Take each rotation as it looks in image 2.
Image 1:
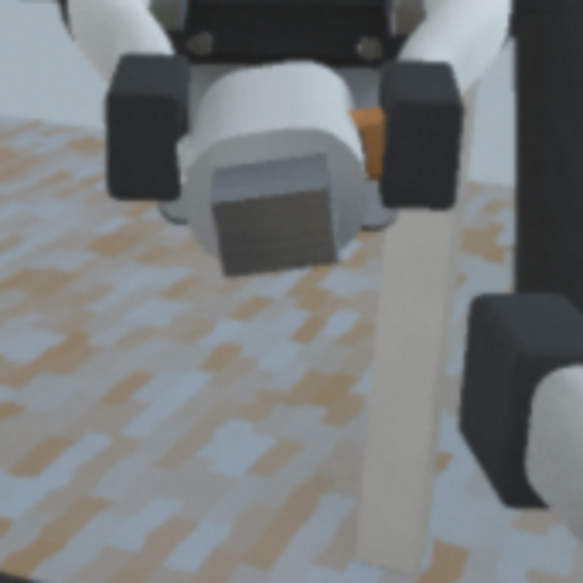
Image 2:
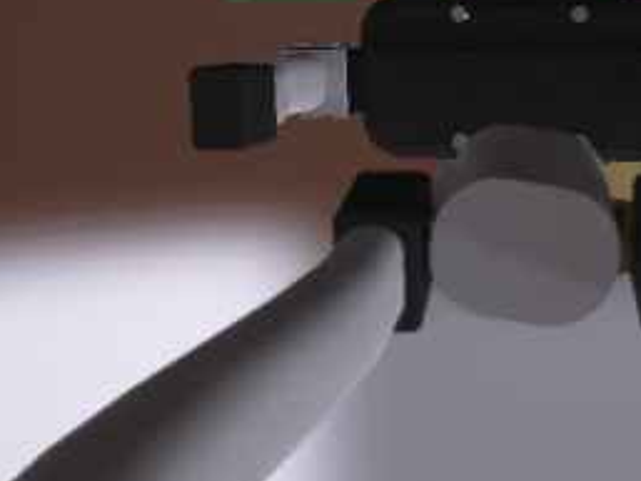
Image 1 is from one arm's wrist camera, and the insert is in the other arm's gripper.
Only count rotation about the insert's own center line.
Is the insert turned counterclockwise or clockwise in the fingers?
Clockwise
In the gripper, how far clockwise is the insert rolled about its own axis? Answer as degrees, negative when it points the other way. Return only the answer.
10
